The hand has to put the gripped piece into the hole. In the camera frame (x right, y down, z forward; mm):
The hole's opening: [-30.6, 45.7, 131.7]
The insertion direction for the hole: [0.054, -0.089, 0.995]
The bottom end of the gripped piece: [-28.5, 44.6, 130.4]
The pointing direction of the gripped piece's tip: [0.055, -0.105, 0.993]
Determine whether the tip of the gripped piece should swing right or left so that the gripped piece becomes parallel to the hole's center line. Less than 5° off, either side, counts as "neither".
neither
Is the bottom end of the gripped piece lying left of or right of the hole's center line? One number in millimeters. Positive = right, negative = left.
2
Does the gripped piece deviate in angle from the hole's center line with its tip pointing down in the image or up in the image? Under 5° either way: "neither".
neither
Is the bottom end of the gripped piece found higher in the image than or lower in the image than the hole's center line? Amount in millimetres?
Higher, 1 mm
